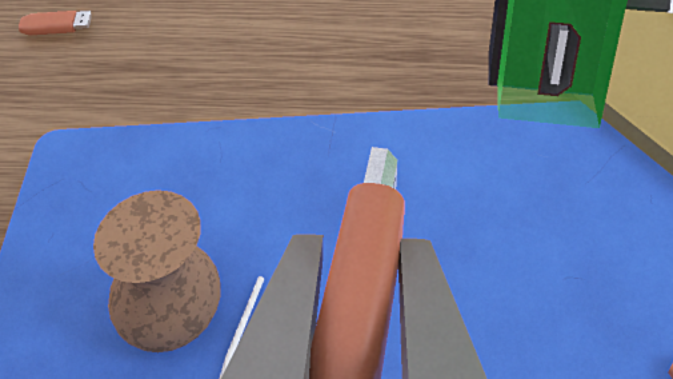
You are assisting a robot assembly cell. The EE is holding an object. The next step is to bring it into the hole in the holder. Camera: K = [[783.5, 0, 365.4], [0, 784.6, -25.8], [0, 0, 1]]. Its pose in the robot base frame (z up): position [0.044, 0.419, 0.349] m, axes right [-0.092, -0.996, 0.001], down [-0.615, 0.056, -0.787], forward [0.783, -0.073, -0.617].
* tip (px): [383, 178]
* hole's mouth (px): [559, 60]
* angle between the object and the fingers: 18.5°
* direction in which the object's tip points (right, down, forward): [0.16, -0.49, 0.86]
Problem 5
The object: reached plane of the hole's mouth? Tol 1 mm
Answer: no
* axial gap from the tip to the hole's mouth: 12.1 mm
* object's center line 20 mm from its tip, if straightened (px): [369, 271]
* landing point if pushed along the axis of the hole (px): [390, 132]
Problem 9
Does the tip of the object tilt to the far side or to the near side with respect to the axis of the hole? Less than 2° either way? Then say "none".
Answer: none
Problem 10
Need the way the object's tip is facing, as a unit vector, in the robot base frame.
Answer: [0.96, -0.25, -0.14]
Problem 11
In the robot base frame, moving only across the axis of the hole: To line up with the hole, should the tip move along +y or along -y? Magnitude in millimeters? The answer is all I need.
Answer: 28.3 mm -y
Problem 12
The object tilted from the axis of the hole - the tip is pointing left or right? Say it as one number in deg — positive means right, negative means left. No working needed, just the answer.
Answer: 1.9
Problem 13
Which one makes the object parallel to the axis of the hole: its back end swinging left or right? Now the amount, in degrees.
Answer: 1.9° right
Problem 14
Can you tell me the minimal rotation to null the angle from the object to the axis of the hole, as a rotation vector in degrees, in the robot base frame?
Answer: [0, 1, 2]
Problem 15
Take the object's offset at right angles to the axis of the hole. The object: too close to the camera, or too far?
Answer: Too far
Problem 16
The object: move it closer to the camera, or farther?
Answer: Closer
